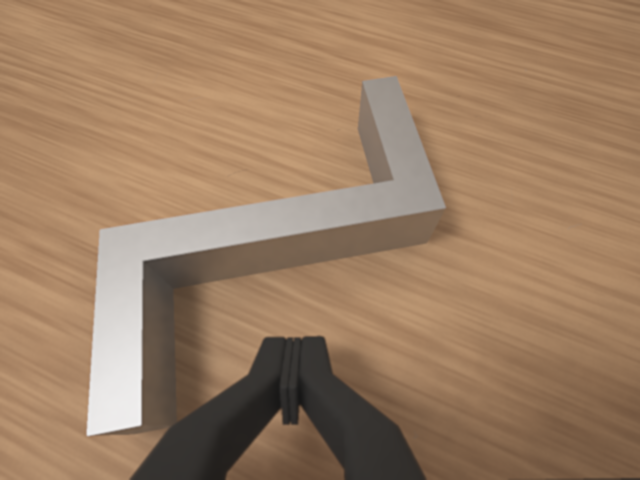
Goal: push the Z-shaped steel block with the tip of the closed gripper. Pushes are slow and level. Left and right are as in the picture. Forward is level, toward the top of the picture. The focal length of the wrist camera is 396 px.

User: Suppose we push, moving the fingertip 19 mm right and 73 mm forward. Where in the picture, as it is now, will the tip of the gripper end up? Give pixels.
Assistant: [347, 162]

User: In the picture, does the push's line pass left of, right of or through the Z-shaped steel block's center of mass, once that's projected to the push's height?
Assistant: Right of it

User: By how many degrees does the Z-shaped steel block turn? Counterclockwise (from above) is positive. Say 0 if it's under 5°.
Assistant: 15
